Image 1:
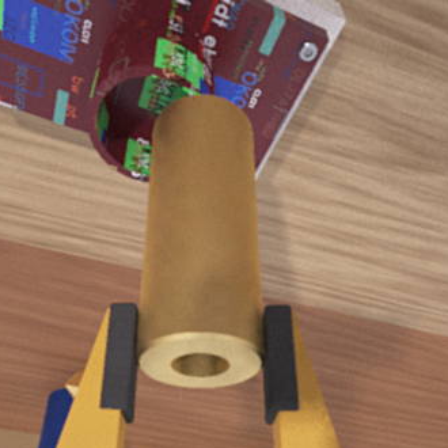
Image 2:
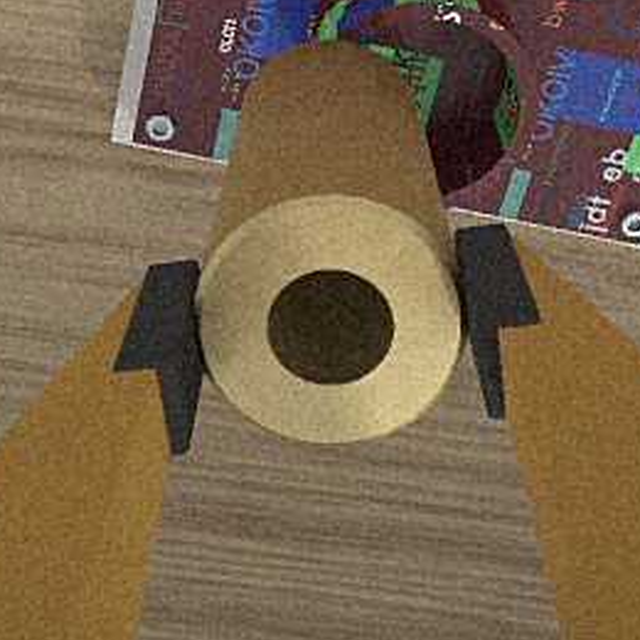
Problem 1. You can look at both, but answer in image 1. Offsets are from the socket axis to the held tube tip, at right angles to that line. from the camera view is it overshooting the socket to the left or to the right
to the right
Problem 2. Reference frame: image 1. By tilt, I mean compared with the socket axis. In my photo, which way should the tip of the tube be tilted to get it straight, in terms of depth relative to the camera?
Away from the camera
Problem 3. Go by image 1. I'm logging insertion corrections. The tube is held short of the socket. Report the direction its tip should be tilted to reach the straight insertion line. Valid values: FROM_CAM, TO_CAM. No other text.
FROM_CAM
